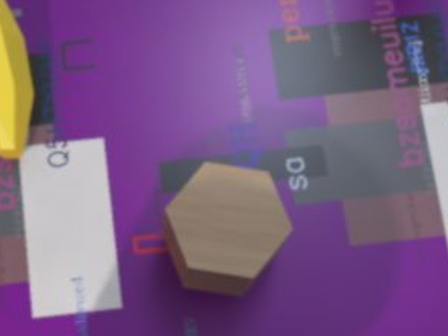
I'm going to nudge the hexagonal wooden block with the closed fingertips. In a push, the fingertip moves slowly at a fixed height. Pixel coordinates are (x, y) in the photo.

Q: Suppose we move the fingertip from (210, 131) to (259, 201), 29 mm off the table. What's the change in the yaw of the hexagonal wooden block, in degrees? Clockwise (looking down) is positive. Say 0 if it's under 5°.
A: 24
